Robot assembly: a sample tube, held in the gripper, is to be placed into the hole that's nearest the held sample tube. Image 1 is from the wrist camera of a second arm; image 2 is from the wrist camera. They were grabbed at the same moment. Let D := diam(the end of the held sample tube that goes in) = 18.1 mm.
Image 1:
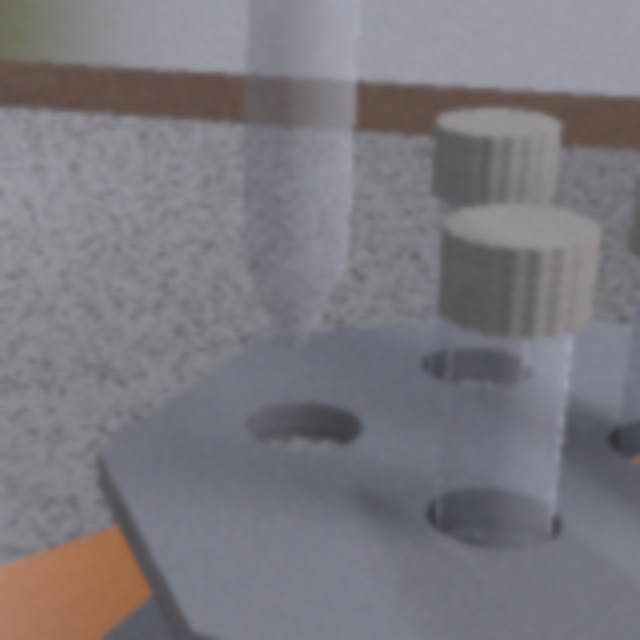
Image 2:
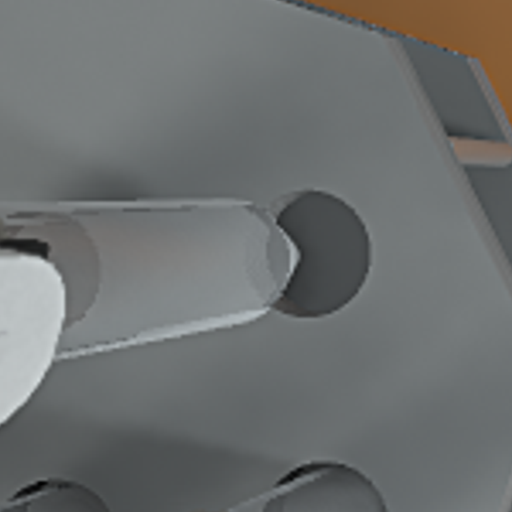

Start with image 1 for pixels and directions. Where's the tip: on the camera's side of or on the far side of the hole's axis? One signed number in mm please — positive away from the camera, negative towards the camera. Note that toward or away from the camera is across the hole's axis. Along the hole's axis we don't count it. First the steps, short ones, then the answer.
Image 1: tip at (292, 343), hole at (304, 425)
Image 2: tip at (284, 255), hole at (307, 253)
Let g be the gap along the axis, d the offset away from image 1's camera, and s the offset to the right in image 1
s ≈ -2.7 mm
In image 1 it looks 14.6 mm out along the axis: 0.91 g + 0.41 d = 14.6
In image 2 it looks 3.2 mm out along the axis: 0.44 g - 0.64 d + 0.63 s = 3.2
Solving: g = 14.9 mm, d = 2.6 mm
Answer: 2.6

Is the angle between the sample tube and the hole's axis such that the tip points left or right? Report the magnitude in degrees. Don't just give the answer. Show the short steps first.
Tip at (292, 343)
50 mm back along its center line: (300, 64)
If it were straight, that would be at (300, 64)
The difference has a component of 0.0 px left
At about 6.04 px/mm, that's 0.0 / 6.04 = 0.0 mm
Its back end leans asin(0.0 / 50) = 0° that way
Answer: 0°
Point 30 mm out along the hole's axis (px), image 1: (309, 268)
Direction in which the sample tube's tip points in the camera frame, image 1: [0.02, 0.91, 0.42]
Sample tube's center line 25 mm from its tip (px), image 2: (193, 265)
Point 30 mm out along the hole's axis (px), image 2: (207, 264)
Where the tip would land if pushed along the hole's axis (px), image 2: (328, 250)
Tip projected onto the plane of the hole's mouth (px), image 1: (289, 419)

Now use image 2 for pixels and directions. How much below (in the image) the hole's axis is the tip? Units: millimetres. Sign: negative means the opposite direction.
-0.1
